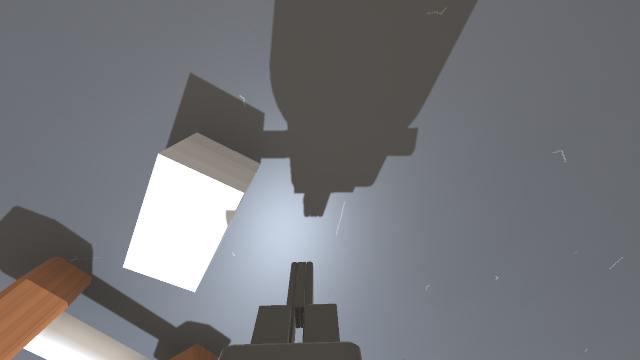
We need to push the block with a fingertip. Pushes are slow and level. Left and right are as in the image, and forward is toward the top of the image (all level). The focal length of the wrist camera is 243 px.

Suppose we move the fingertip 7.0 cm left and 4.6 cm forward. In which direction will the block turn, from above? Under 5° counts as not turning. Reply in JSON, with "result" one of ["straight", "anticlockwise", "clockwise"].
{"result": "anticlockwise"}
